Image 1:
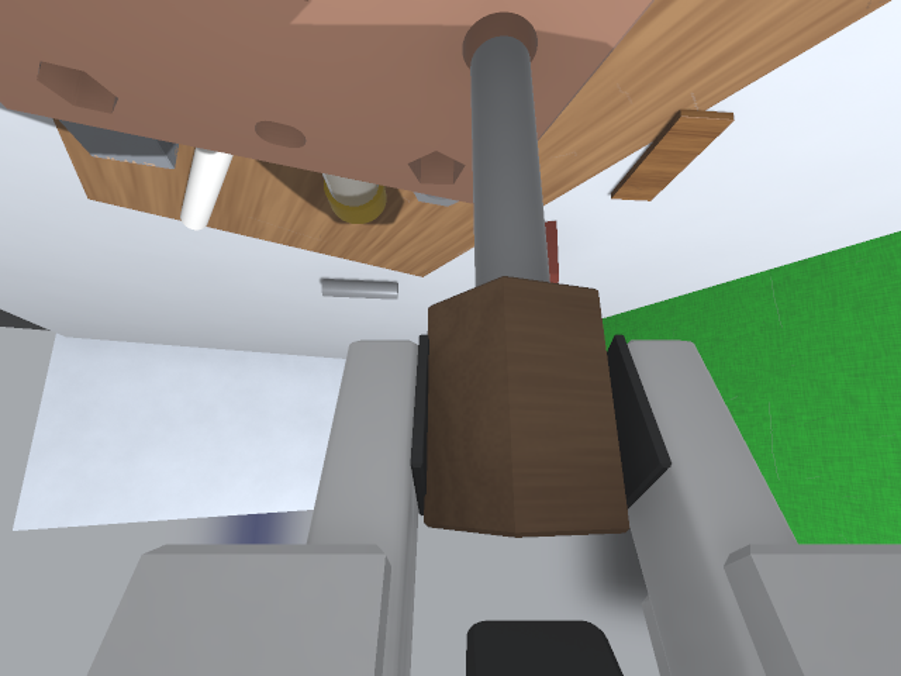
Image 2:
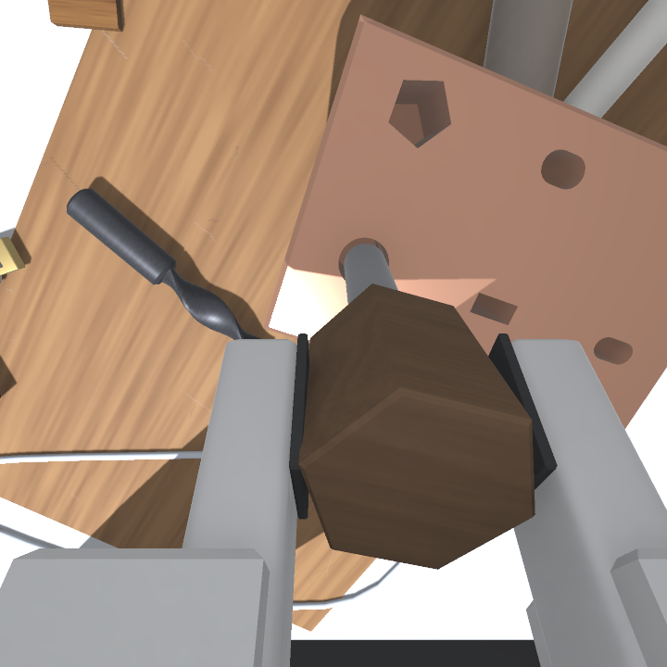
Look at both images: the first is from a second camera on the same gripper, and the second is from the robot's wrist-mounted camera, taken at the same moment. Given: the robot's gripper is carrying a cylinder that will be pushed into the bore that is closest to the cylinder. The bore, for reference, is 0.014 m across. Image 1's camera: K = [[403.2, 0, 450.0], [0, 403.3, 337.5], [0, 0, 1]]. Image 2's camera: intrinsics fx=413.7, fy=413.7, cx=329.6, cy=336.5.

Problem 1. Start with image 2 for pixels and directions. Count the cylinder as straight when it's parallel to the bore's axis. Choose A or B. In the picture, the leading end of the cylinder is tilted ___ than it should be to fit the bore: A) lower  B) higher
B
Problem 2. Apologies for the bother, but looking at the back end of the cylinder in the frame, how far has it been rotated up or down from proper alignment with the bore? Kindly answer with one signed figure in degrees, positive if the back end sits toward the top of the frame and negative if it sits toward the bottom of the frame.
-7°
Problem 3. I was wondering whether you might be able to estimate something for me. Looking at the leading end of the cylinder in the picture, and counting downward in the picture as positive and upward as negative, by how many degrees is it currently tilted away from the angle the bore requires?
-7°
